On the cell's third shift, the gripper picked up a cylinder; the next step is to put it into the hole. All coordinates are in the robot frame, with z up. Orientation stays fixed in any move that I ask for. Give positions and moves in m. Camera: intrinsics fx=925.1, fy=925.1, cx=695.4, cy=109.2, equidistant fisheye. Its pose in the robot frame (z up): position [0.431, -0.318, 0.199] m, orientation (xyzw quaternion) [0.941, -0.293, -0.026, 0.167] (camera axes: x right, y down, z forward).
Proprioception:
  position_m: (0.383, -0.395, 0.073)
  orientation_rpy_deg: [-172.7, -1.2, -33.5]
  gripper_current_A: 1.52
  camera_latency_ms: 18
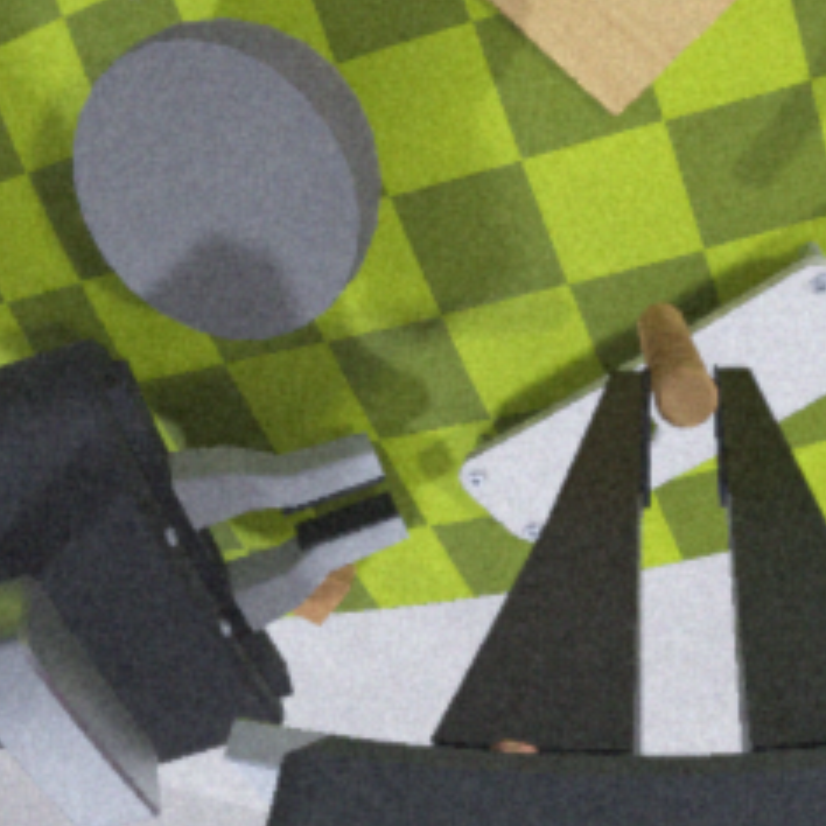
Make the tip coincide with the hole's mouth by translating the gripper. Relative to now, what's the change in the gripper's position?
(-0.028, -0.029, -0.012)
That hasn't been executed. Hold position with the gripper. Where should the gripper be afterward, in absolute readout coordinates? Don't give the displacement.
(0.383, -0.395, 0.073)
